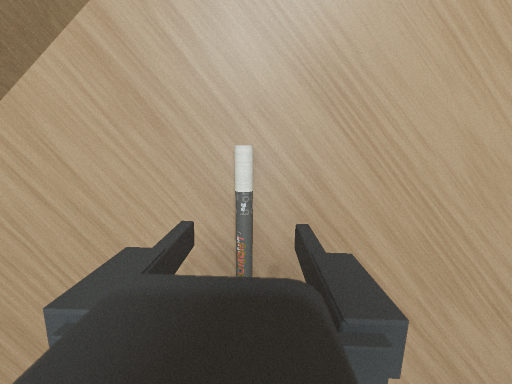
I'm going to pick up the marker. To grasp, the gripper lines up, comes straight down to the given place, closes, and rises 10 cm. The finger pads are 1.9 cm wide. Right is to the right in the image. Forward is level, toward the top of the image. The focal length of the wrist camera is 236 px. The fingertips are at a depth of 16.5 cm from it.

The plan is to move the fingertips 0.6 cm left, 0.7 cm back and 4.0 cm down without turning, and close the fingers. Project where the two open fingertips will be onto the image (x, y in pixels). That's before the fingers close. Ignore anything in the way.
[200, 224] and [281, 226]

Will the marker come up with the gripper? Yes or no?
No
